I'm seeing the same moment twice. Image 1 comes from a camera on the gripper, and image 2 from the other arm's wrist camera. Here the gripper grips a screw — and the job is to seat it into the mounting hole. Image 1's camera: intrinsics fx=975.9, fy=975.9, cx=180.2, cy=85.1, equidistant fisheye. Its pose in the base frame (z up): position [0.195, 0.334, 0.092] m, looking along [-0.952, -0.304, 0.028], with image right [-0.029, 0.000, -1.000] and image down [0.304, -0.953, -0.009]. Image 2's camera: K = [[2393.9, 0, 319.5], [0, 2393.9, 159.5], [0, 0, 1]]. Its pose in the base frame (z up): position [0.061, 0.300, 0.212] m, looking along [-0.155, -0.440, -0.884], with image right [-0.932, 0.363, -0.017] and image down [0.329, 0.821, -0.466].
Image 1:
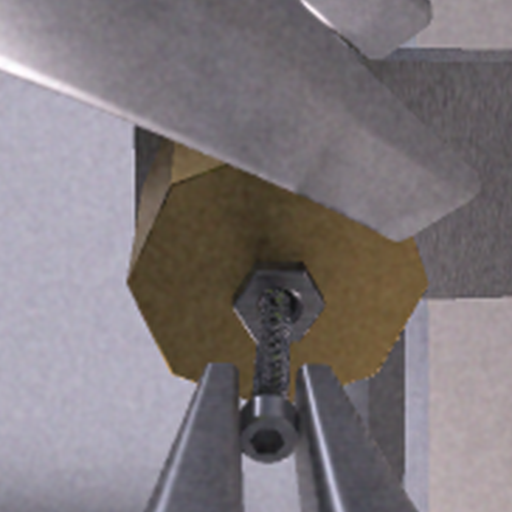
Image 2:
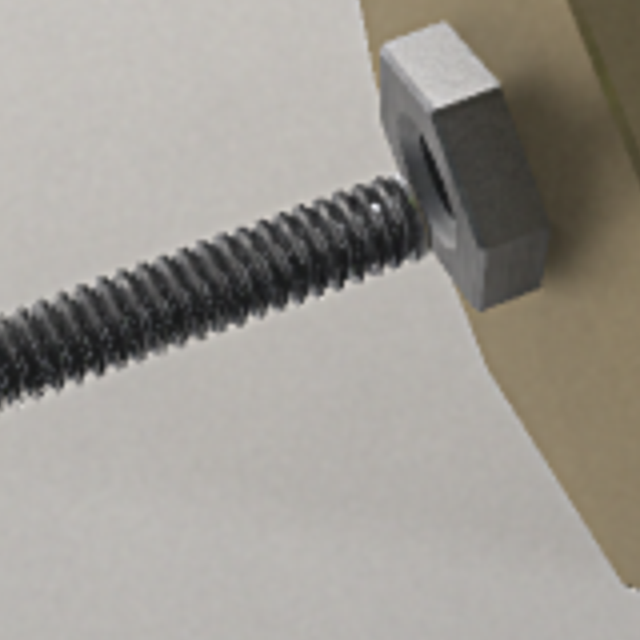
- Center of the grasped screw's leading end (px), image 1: (275, 302)
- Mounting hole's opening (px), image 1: (279, 307)
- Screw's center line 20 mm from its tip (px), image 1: (272, 356)
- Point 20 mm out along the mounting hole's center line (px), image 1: (286, 363)
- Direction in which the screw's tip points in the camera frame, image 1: [0.11, -0.26, 0.96]
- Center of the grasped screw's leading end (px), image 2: (413, 213)
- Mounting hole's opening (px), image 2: (426, 180)
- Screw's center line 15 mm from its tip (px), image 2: (189, 294)
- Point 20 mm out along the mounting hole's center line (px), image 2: (129, 294)
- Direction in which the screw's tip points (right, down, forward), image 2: [0.91, -0.32, 0.25]
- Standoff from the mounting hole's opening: 1.9 mm
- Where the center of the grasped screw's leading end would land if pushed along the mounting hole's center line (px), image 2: (440, 203)
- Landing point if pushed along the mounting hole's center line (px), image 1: (275, 298)

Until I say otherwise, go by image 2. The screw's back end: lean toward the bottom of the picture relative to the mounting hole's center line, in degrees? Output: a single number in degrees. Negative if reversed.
-1.1

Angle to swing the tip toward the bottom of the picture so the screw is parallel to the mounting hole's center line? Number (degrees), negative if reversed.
-1.1

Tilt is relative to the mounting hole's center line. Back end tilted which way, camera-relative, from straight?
Toward the camera.

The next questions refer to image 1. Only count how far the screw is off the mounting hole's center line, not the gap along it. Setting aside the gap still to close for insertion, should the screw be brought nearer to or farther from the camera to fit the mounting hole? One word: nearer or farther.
farther

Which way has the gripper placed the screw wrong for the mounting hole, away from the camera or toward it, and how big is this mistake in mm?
Toward the camera, 2.3 mm.

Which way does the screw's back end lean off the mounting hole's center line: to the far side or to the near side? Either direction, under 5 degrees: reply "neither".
neither

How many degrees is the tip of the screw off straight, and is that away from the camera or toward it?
1.8°, away from the camera
